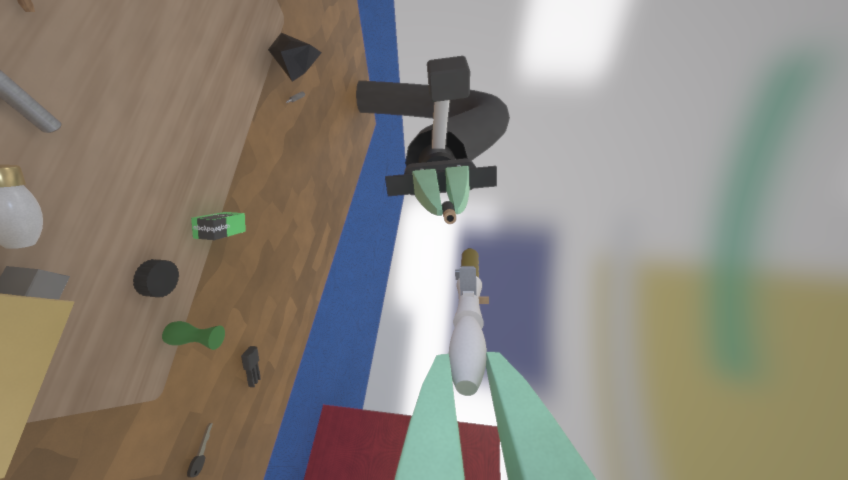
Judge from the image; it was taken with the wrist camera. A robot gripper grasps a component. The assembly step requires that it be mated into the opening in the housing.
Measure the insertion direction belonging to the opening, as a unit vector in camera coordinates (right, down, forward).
[-0.02, -0.43, 0.90]
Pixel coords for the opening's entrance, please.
(450, 218)
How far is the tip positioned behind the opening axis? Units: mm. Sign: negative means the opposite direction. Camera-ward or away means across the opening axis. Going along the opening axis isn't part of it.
-5.3
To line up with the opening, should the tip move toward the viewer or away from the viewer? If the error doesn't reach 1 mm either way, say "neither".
Away
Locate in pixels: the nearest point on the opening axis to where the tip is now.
(461, 263)
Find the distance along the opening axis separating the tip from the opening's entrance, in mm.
61.1
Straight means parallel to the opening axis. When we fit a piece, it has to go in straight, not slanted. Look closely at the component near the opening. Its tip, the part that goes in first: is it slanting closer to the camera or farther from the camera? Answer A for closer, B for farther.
B
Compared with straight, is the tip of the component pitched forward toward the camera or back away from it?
The tip is pitched back away from the camera.
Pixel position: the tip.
(470, 251)
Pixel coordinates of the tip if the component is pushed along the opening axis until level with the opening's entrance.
(456, 208)
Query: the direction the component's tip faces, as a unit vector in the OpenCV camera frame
[0.14, -0.42, 0.90]
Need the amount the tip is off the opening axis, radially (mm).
7.8
